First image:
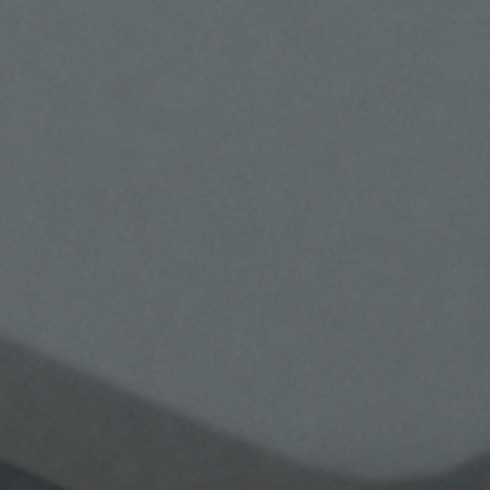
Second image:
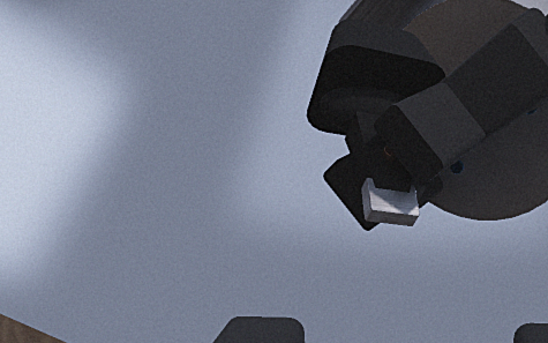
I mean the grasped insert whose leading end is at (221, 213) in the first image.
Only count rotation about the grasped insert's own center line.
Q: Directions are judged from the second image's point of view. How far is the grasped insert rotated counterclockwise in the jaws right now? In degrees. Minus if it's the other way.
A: 20

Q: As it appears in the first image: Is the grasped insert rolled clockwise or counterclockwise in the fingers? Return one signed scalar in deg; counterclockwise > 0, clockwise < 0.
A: -20

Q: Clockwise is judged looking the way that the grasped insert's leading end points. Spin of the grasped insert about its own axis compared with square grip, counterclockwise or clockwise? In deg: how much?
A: Clockwise, 20°
